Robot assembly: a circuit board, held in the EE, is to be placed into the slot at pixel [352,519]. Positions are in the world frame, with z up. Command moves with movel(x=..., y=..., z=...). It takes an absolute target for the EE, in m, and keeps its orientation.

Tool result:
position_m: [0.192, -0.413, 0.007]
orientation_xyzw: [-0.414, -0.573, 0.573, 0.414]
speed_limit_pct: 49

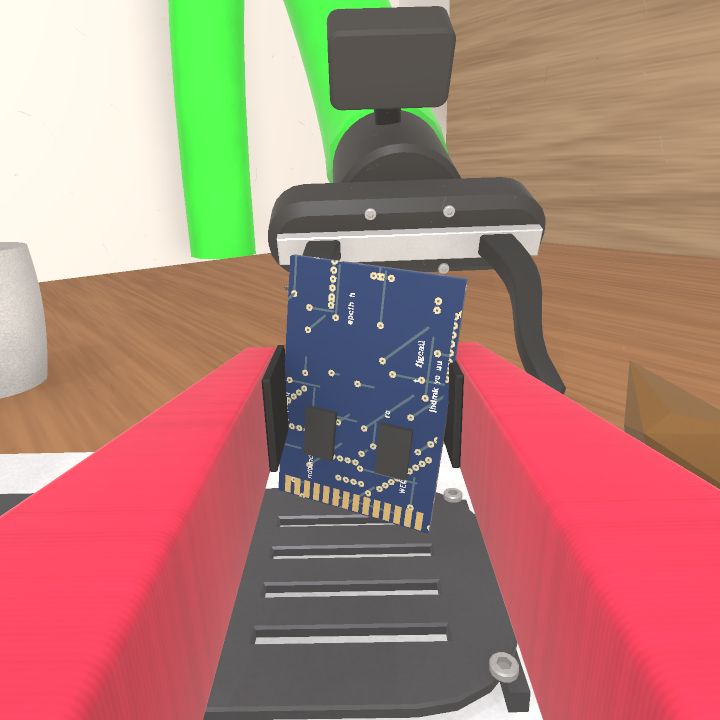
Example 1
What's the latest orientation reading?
[-0.414, -0.573, 0.573, 0.414]

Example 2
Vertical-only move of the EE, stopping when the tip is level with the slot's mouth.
movel(x=0.192, y=-0.413, z=-0.003)

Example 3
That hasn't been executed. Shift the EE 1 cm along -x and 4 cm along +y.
movel(x=0.182, y=-0.373, z=0.007)
